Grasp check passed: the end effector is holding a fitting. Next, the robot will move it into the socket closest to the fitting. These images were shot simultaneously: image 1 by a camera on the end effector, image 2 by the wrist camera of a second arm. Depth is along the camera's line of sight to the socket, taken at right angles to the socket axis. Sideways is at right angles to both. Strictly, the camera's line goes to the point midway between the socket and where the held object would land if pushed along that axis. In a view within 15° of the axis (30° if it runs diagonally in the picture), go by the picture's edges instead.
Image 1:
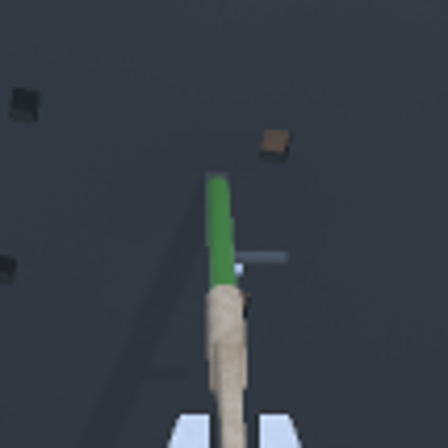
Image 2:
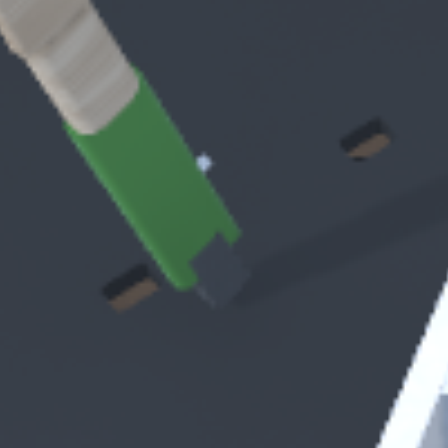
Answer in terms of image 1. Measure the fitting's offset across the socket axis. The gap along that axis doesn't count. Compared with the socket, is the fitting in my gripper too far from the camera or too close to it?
It's too far from the camera.

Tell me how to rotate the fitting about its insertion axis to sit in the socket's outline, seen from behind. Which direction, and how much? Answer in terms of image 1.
Clockwise, 11 degrees

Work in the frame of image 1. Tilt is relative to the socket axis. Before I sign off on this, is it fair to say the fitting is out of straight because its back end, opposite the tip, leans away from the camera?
No

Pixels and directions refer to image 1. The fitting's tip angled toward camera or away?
away

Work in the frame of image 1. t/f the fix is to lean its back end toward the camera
false

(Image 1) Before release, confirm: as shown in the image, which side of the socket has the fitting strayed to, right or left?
Left

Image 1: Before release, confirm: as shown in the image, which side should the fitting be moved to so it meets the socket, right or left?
Right

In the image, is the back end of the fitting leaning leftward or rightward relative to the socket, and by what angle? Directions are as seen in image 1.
Rightward, 2°
